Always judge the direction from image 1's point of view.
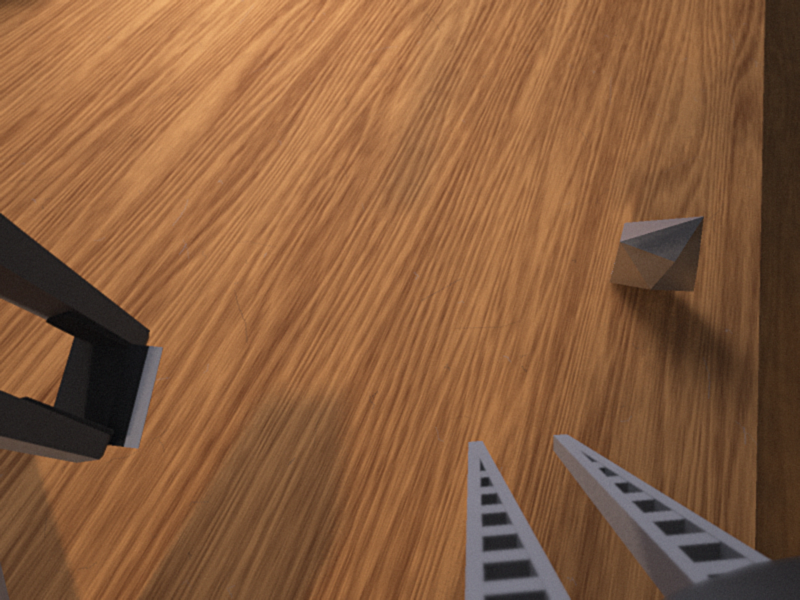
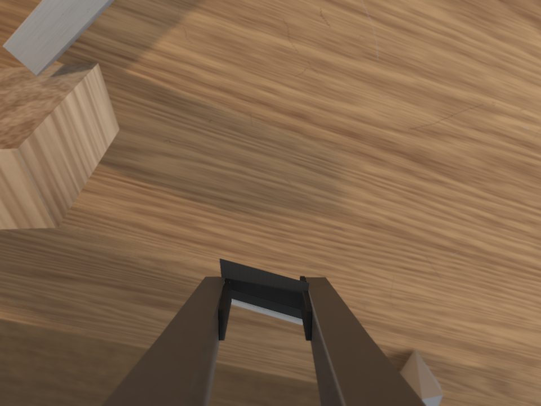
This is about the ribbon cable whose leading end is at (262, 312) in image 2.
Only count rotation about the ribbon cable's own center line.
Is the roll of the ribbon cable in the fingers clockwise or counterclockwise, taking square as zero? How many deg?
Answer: counterclockwise, 17.4 degrees

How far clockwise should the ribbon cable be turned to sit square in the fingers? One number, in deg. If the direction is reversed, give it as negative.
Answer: 17.4

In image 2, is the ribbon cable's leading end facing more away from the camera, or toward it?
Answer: away

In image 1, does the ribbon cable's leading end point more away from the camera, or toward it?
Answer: toward
